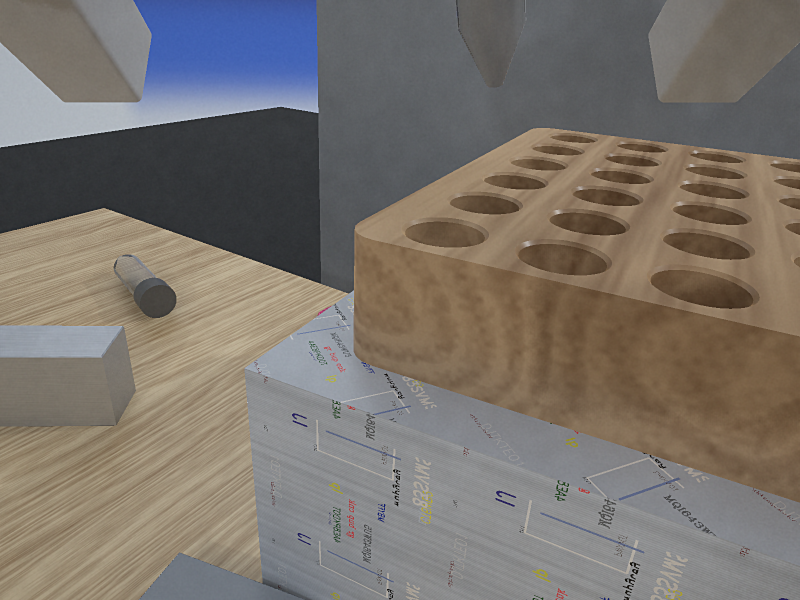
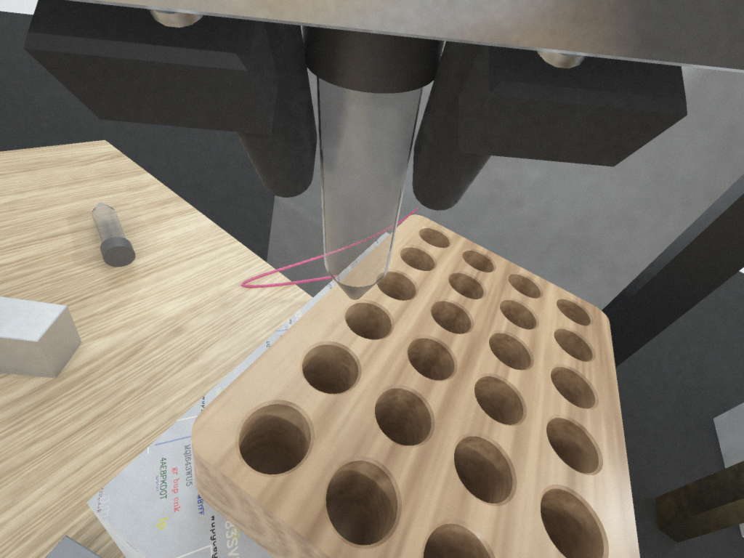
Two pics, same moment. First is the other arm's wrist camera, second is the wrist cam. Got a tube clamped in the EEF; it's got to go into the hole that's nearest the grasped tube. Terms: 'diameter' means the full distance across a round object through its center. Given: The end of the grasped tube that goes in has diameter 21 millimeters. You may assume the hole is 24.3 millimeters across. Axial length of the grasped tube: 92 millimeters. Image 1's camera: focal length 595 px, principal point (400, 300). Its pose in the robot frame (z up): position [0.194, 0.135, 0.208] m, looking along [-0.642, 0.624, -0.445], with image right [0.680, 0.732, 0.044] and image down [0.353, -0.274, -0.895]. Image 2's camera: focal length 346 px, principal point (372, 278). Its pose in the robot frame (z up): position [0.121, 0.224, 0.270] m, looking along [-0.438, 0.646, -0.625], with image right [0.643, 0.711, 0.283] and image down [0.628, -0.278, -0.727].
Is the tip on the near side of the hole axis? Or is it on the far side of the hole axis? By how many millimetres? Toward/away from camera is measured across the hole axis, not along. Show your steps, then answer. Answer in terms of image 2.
Image 2: tip at (354, 293), hole at (331, 366)
Image 1: tip at (494, 84), hole at (484, 202)
Let g be the gap along the axis, d the offset away from image 2's camera, and s the offset to the right in image 2
s ≈ -1.1 mm
In image 2 it looks 26.8 mm out along the axis: 0.58 g + 0.81 d + 0.01 s = 26.8
In image 1 it looks 38.4 mm out along the axis: 0.96 g + 0.28 d - 0.01 s = 38.4
Solving: g = 38.3 mm, d = 5.6 mm
Answer: 5.6 mm to the far side

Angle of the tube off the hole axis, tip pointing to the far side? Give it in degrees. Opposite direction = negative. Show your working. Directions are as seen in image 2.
If it were straight, the tube would be seen about 48° from end-on
It's seen about 35° from end-on
Its upper end leans 48 - 35 = 13° to the near side, so its tip points to the far side
Answer: 13

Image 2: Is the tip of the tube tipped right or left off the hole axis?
Right
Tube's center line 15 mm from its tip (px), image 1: (492, 37)
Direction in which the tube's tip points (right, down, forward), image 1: [0.15, 0.77, 0.62]
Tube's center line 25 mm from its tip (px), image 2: (358, 247)
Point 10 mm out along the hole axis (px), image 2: (336, 352)
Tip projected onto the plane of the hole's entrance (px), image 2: (332, 355)
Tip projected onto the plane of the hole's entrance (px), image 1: (482, 197)

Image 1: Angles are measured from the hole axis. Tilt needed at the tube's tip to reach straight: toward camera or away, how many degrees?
Toward, 14°

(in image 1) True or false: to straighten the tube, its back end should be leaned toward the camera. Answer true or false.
false

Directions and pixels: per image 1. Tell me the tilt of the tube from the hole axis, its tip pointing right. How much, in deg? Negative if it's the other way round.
9

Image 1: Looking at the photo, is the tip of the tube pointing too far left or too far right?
It's pointing too far right.
